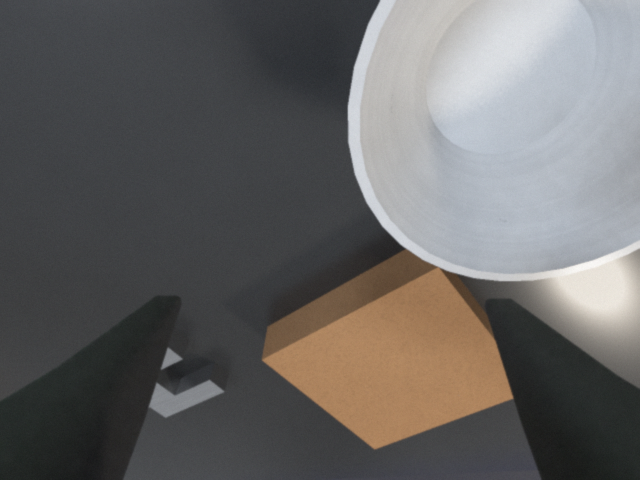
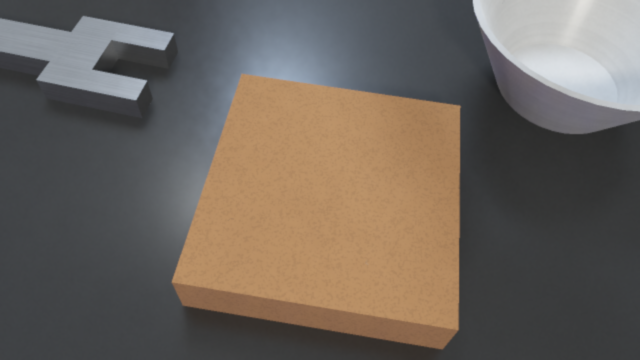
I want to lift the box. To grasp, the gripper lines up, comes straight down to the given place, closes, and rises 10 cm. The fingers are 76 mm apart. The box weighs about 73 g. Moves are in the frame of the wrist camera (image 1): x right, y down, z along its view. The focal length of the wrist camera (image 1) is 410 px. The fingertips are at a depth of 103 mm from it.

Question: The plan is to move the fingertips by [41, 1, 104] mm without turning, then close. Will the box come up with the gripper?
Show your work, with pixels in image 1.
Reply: Open fingertips: [330, 271] and [482, 272]
Their height above the table: 8 mm
Way in: clear.
The fingers overlap it by 16 mm from their tips.
They meet a corner or a slope.
That's too steep for friction to hold.
Answer: No.

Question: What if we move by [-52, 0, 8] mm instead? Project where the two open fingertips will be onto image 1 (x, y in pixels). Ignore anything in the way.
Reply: [2, 295] and [280, 298]

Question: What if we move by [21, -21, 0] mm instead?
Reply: [263, 216] and [569, 217]
